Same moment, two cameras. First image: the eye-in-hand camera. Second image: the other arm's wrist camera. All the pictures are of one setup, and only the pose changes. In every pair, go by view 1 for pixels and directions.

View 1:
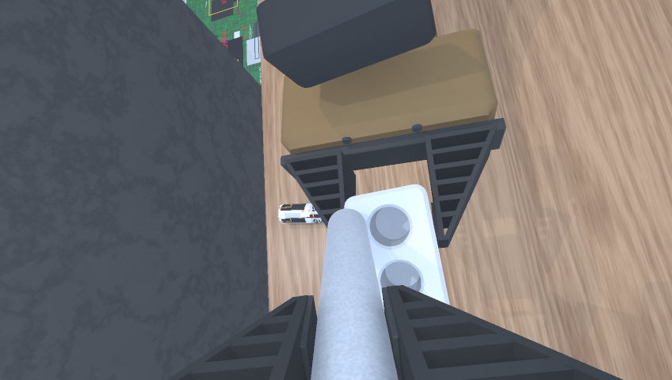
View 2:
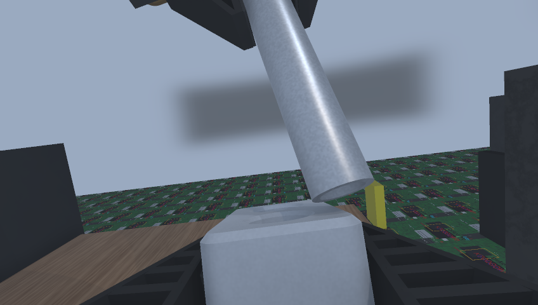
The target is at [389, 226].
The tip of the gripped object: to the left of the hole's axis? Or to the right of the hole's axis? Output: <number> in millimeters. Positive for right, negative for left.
-17.5

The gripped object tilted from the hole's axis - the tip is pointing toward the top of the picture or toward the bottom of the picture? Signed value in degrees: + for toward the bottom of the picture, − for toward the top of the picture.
-15

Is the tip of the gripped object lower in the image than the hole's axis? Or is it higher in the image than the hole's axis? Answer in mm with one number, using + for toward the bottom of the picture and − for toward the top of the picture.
-0.1

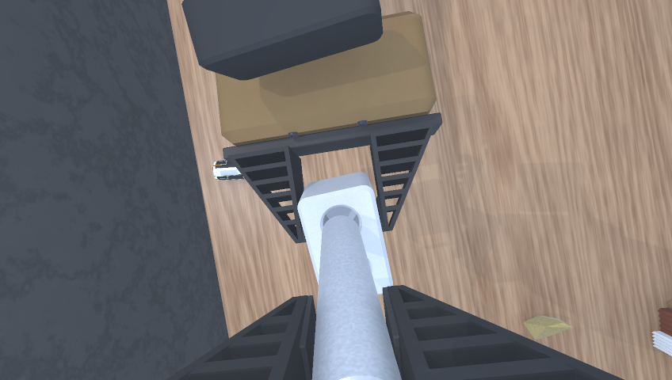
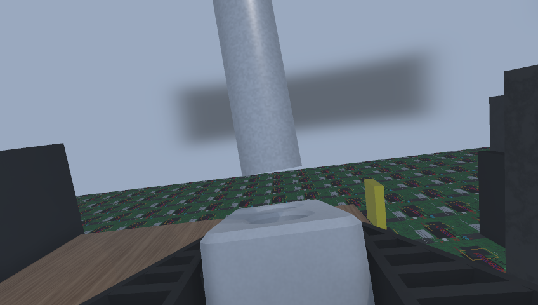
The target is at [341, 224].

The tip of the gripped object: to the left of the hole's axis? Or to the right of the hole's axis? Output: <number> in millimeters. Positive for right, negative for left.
-0.1

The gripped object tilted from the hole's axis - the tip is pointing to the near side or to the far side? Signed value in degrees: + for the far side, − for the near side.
3

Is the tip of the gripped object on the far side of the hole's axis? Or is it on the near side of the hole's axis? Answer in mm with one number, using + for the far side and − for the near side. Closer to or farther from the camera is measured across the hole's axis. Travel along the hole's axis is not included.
-0.4

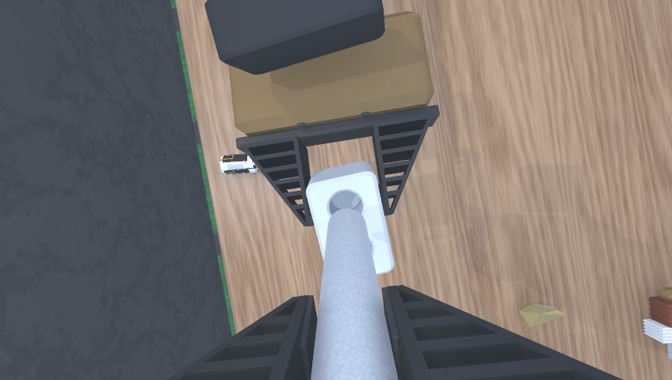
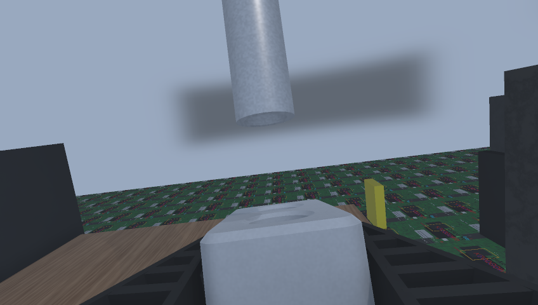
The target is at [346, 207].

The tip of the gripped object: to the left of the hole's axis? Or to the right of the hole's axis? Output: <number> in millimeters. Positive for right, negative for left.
0.0

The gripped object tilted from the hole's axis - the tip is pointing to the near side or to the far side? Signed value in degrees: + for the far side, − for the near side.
0

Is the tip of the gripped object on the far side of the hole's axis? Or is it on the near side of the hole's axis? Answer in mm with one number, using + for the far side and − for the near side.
0.0

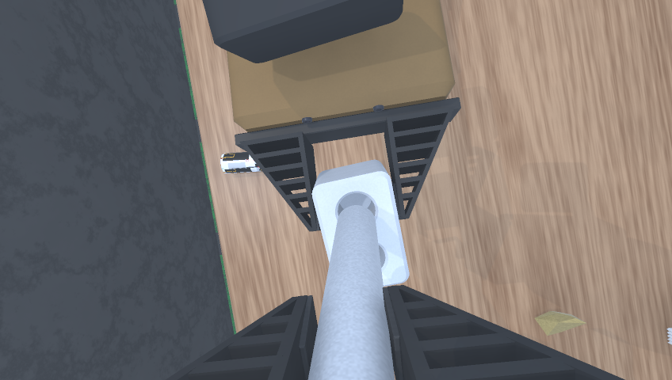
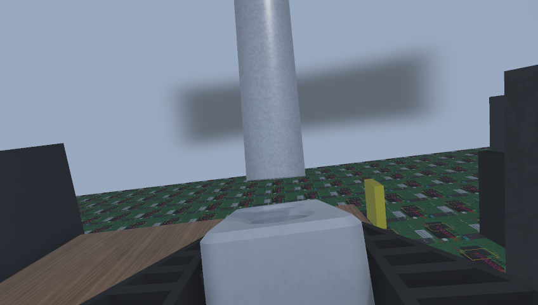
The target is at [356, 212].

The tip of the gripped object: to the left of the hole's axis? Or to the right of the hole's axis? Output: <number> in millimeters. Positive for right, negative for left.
-0.6

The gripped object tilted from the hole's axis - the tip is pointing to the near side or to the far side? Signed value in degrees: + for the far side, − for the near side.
-1

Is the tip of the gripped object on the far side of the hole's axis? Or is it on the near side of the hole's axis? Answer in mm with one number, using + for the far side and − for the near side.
1.6

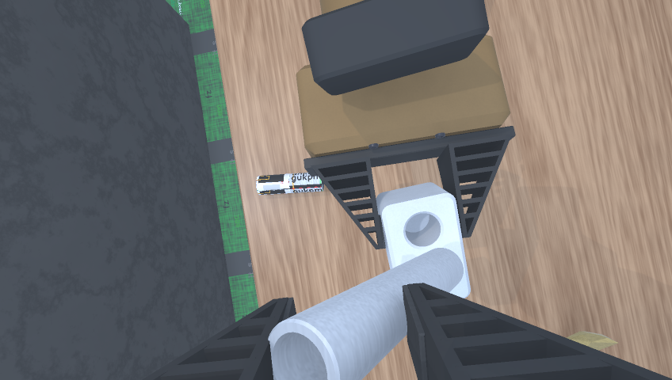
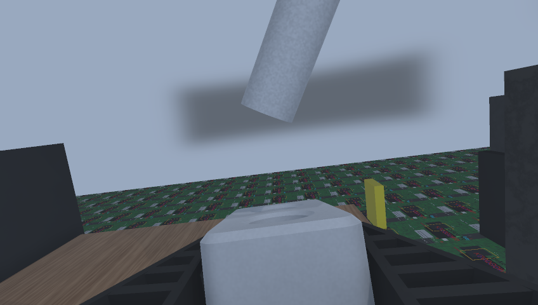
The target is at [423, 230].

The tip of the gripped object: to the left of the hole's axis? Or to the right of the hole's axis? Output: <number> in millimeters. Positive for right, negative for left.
0.7

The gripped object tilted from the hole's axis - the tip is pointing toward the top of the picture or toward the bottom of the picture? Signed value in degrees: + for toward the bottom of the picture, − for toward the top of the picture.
10

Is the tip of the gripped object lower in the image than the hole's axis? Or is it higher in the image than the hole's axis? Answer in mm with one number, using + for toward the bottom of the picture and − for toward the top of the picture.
5.9

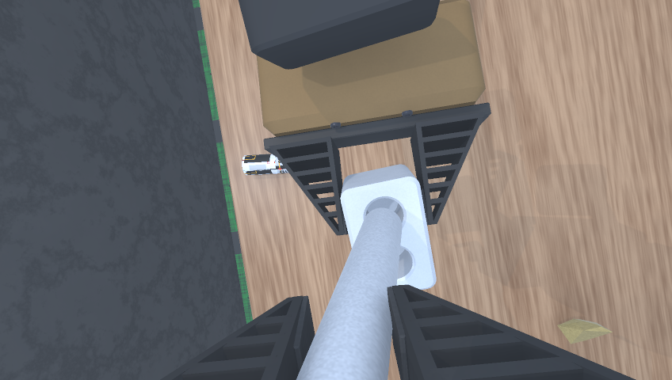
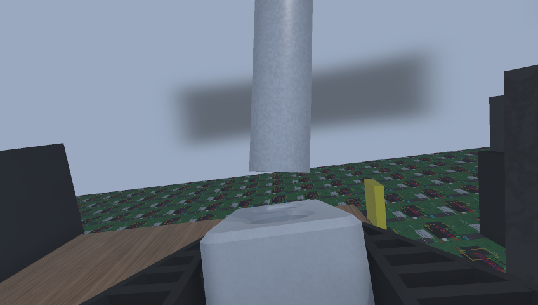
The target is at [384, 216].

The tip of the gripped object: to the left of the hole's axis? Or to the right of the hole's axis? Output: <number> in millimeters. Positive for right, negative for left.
-1.9
